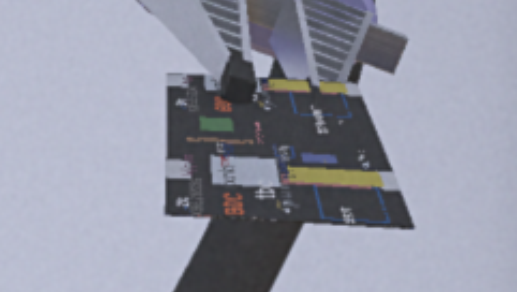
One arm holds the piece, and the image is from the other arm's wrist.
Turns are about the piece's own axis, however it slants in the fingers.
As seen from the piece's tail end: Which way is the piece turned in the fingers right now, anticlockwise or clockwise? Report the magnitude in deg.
clockwise, 17°
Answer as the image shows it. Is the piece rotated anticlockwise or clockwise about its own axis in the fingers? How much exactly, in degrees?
anticlockwise, 17°
